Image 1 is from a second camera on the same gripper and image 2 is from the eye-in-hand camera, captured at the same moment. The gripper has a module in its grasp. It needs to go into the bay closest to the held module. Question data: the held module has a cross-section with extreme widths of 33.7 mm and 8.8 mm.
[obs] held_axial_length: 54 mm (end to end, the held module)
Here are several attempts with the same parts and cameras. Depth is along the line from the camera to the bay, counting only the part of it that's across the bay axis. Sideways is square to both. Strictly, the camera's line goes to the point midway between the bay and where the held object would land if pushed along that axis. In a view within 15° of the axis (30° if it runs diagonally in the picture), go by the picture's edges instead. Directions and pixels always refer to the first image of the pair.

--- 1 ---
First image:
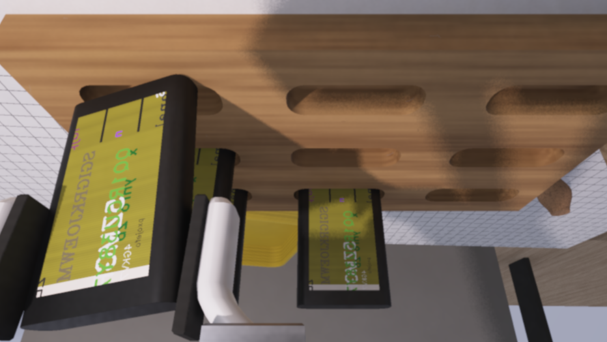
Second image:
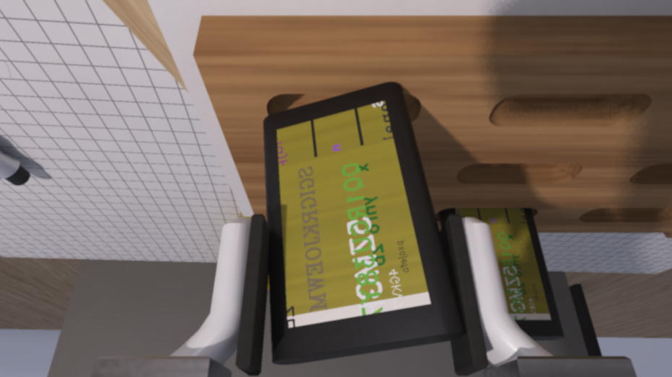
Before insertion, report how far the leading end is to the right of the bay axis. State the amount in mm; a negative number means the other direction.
-4
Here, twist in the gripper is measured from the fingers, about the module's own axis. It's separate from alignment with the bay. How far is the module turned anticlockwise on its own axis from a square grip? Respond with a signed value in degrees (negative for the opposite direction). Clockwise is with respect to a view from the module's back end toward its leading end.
16
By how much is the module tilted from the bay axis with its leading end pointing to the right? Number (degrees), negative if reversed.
-5
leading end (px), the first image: [136, 100]
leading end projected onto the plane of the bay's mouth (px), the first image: [137, 93]
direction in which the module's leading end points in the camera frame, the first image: [-0.11, -0.87, 0.48]

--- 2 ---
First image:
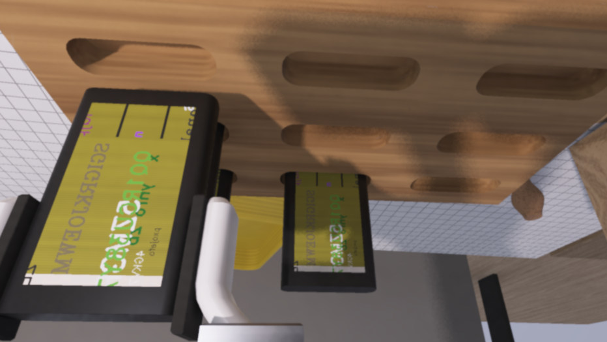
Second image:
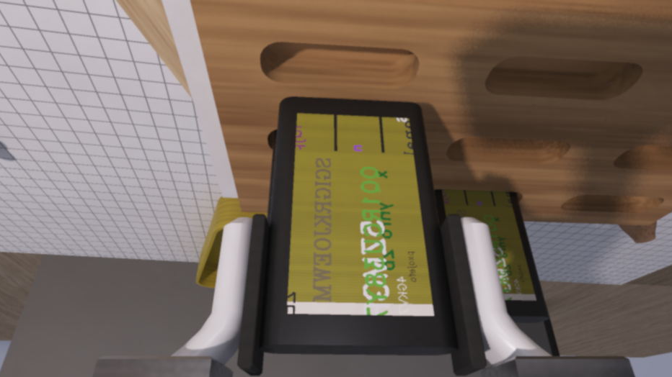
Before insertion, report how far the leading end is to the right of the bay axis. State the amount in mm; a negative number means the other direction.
5
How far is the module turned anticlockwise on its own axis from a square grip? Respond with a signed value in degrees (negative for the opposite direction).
-4
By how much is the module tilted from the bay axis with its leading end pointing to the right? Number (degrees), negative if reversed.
0
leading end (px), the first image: [154, 101]
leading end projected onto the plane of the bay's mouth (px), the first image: [161, 76]
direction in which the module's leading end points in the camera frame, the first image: [0.00, -0.86, 0.50]

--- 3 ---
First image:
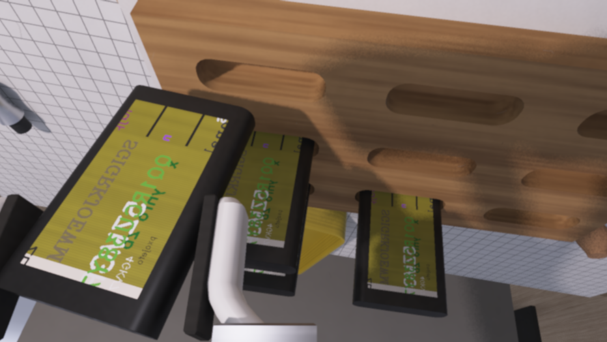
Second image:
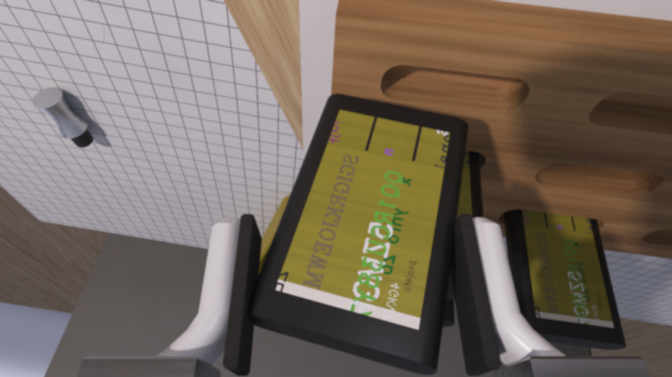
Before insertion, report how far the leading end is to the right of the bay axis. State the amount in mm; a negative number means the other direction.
-15
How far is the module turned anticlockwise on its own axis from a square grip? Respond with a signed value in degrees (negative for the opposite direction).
0
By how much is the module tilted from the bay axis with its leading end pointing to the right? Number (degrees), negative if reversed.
8
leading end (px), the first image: [194, 107]
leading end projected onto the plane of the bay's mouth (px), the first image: [208, 69]
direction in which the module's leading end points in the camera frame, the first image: [0.27, -0.82, 0.51]
